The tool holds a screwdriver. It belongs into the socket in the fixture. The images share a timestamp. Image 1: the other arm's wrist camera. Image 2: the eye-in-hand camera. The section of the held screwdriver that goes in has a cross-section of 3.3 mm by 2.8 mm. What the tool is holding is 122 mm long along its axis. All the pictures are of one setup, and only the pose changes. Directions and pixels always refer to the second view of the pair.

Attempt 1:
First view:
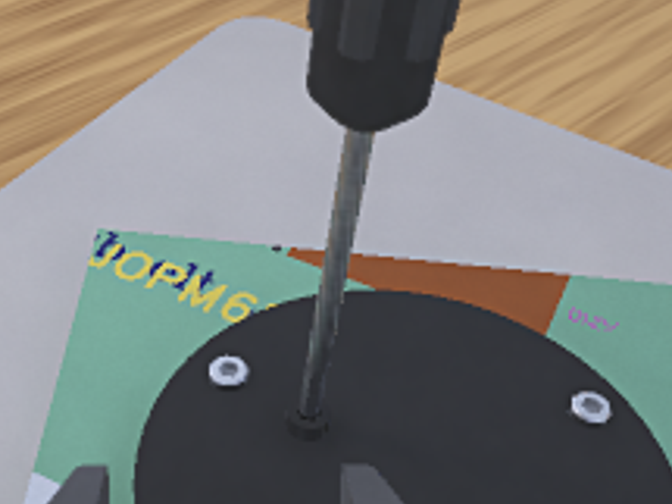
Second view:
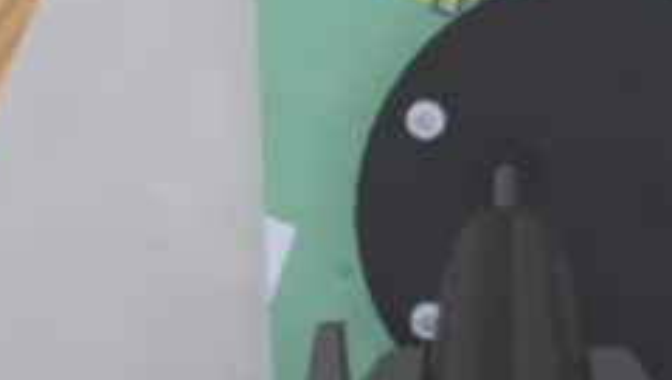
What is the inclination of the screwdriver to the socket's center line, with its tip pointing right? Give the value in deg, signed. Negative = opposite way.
0

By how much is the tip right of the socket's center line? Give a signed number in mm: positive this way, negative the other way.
0

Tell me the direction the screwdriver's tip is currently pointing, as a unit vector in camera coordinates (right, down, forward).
[0.00, -0.31, 0.95]

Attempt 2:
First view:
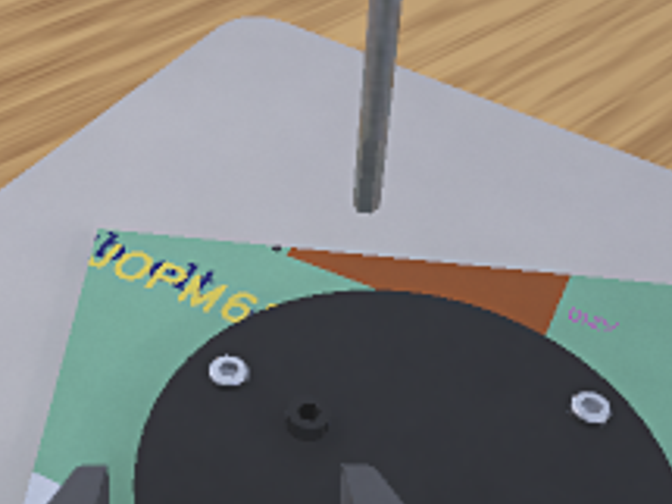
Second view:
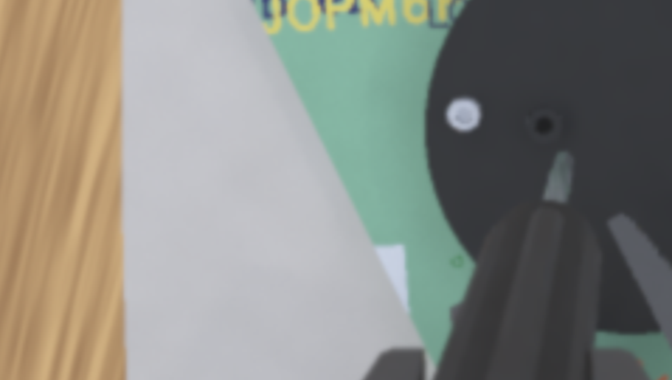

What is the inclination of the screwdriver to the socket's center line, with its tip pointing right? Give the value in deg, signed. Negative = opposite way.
5

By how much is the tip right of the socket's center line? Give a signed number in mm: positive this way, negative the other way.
2

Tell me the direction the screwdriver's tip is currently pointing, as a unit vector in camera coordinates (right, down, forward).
[0.09, -0.32, 0.94]

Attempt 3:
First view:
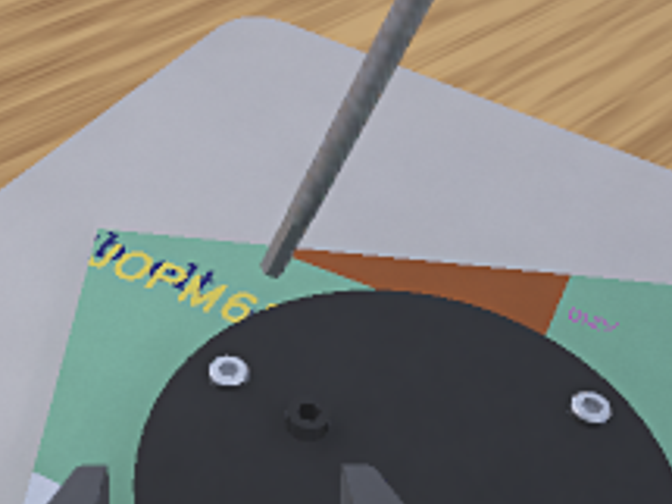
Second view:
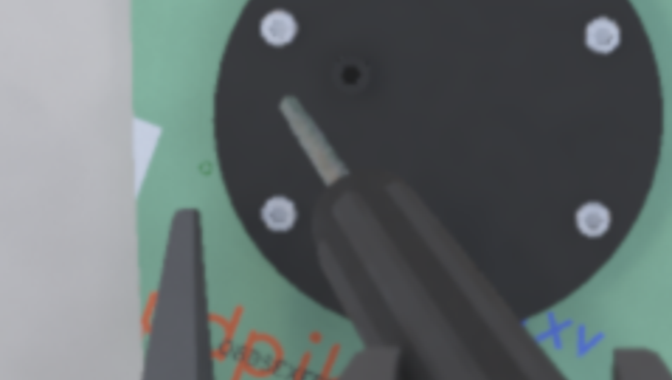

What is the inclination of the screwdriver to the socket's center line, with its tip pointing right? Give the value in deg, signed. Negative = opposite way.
-15

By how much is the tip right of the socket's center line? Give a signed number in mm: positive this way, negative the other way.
-8

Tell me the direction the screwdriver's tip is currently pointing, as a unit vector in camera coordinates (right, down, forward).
[-0.32, -0.40, 0.86]

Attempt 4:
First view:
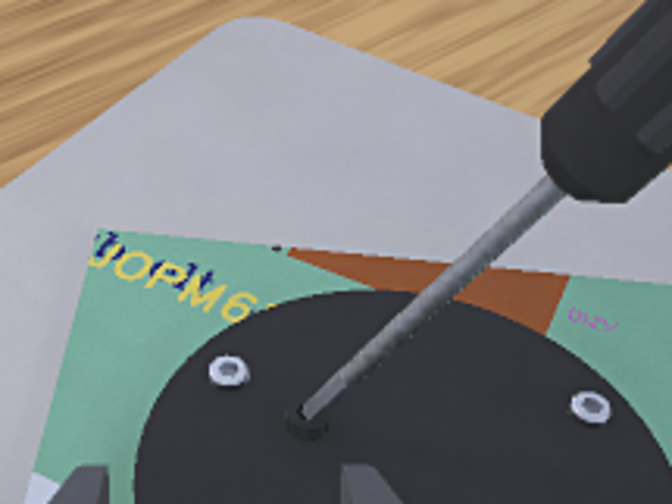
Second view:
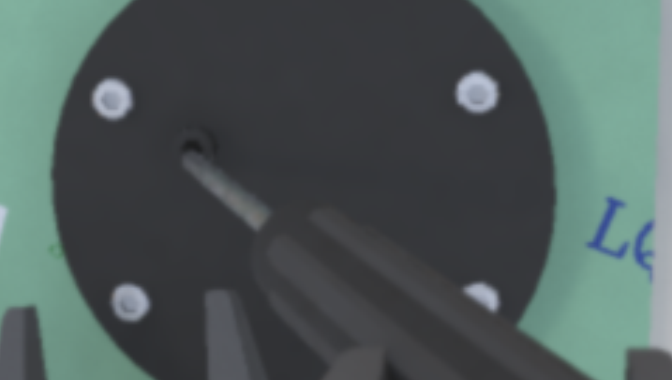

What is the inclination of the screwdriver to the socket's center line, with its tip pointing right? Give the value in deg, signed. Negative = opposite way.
-27

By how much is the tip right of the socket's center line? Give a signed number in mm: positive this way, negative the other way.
0

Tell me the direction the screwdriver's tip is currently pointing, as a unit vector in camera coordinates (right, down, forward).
[-0.46, -0.31, 0.83]

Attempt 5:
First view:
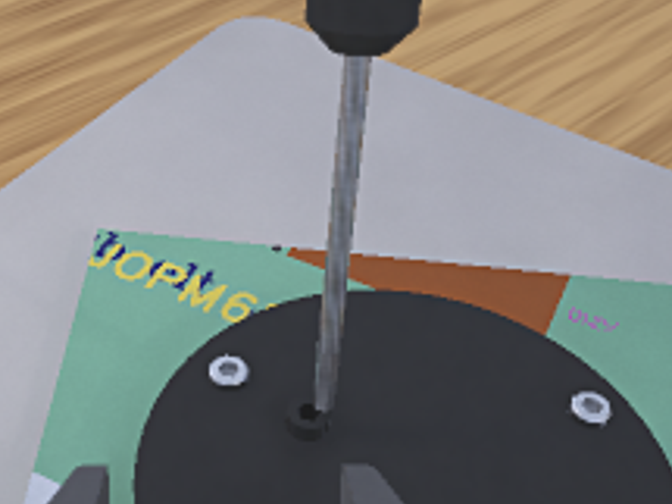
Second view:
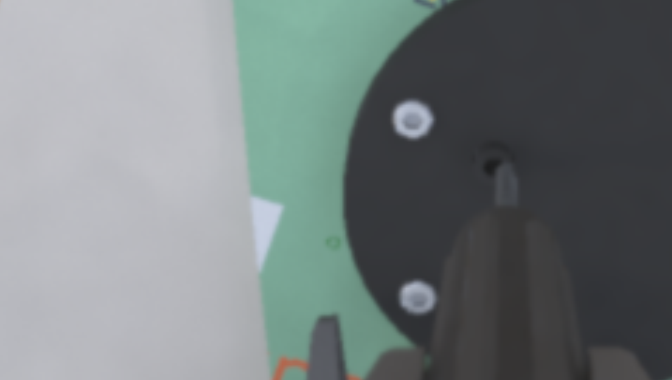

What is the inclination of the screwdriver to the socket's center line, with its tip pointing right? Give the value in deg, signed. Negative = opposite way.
1

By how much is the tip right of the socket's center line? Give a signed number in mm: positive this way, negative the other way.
2

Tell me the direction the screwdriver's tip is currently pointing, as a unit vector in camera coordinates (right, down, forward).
[0.00, -0.31, 0.95]
